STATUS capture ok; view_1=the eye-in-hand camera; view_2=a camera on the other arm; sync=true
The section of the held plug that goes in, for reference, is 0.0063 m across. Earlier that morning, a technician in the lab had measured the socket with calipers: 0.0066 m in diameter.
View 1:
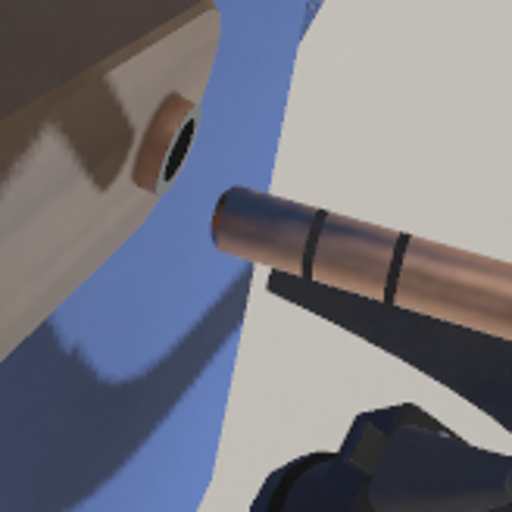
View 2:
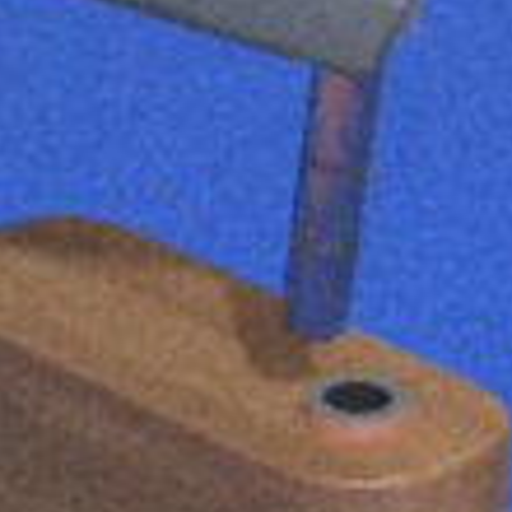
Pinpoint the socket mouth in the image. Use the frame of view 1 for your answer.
(179, 150)
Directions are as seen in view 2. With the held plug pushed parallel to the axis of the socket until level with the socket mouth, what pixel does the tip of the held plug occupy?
(310, 395)
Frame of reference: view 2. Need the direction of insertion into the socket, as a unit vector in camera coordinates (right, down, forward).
[-0.06, 0.85, 0.52]
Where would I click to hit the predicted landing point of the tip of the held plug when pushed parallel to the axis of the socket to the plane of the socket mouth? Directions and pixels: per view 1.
(158, 187)
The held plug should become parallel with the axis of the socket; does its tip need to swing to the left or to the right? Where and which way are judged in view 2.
right
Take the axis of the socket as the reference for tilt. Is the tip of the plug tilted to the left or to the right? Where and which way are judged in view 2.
The tip is tilted to the left.
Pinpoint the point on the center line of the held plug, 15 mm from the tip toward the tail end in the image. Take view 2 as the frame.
(332, 180)
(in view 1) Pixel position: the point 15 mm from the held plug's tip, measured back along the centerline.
(376, 261)
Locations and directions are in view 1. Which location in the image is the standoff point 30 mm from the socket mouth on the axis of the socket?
(477, 285)
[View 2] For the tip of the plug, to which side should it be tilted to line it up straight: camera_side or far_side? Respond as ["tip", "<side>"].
["tip", "far_side"]
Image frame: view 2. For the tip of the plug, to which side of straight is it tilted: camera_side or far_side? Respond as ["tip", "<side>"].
["tip", "camera_side"]
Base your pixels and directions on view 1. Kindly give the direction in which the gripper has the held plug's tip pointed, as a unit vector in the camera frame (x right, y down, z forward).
[-0.93, -0.21, 0.31]
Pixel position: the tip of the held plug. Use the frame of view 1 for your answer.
(218, 215)
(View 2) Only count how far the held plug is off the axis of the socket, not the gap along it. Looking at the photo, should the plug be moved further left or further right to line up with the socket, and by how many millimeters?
Further right, 4.4 mm
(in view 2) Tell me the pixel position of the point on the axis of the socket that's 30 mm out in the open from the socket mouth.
(363, 98)
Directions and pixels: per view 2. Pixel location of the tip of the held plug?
(311, 333)
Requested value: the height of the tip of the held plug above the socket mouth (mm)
6.4
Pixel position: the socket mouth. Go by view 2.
(357, 397)
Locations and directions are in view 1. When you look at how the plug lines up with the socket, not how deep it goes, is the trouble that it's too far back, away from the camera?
No
